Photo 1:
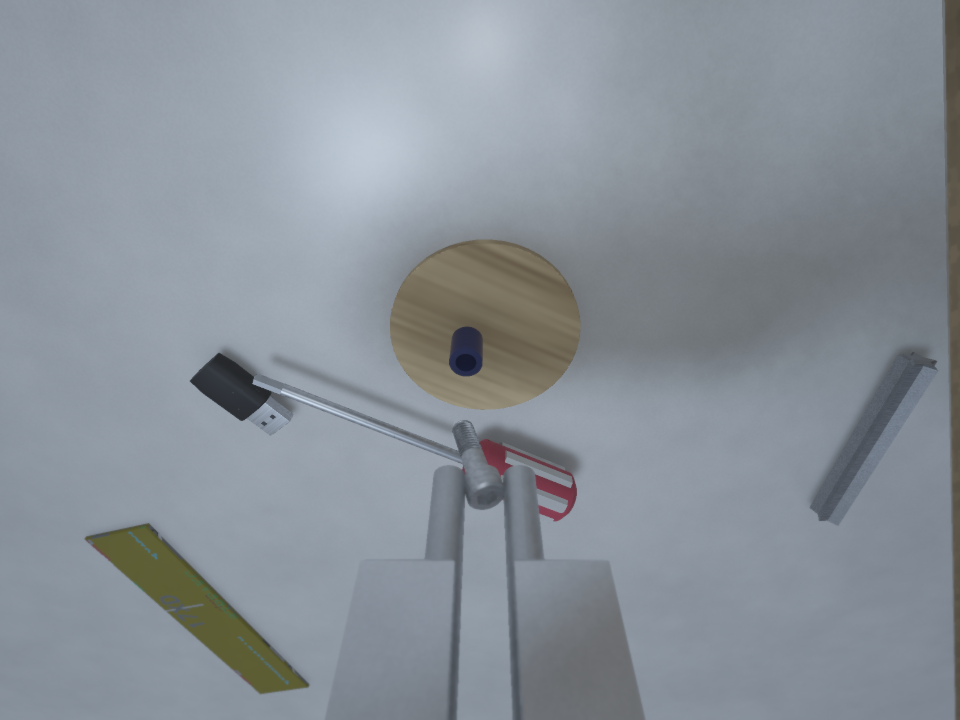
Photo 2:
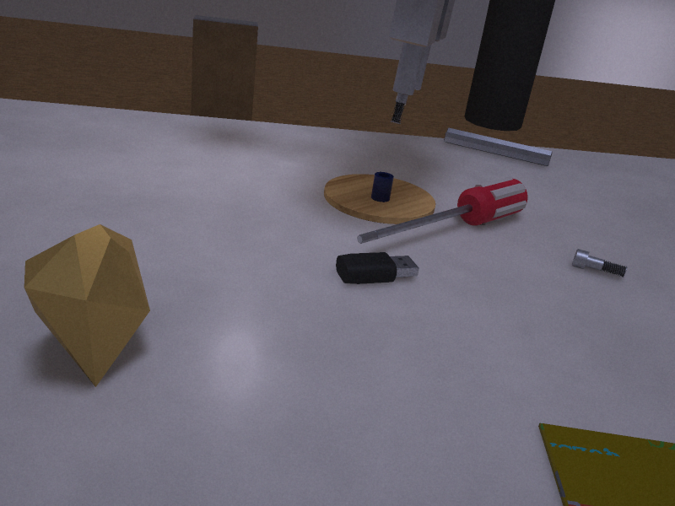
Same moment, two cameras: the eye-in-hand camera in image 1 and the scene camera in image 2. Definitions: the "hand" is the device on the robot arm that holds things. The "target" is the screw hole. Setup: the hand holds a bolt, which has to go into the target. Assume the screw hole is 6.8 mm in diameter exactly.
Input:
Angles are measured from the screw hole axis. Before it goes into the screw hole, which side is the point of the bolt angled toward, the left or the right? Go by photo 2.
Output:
It's angled toward the left.
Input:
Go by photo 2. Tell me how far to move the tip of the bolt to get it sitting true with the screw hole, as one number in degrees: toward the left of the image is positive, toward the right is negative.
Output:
-4.9°
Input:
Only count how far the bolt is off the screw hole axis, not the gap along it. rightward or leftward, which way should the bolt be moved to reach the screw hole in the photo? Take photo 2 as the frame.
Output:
leftward
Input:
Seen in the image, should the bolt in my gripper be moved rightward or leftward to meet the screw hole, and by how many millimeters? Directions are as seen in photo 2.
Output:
Leftward, 1.1 mm
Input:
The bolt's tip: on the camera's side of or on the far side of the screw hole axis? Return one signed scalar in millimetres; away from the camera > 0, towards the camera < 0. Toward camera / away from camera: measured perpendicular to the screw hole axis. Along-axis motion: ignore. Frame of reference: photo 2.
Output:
-0.2
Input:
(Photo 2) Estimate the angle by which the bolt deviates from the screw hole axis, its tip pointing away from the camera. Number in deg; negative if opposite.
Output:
-14.9
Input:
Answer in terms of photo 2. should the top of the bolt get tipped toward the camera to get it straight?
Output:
yes
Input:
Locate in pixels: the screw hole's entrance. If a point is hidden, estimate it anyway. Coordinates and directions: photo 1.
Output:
(465, 362)
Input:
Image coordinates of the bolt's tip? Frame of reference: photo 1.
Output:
(462, 427)
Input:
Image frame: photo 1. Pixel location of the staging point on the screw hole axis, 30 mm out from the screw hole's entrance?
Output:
(462, 422)
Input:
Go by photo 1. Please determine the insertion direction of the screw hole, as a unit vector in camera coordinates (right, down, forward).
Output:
[0.01, -0.54, 0.84]
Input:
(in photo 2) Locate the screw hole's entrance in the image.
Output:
(384, 175)
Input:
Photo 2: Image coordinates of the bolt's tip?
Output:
(395, 122)
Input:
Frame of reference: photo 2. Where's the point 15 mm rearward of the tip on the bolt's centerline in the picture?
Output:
(402, 95)
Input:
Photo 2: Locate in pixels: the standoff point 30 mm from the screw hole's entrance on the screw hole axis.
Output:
(393, 123)
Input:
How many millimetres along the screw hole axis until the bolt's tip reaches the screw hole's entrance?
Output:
30.7 mm
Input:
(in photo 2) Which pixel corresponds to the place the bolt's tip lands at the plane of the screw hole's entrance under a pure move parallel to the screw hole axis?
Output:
(386, 175)
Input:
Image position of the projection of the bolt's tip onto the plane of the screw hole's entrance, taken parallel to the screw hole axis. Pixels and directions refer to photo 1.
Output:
(466, 365)
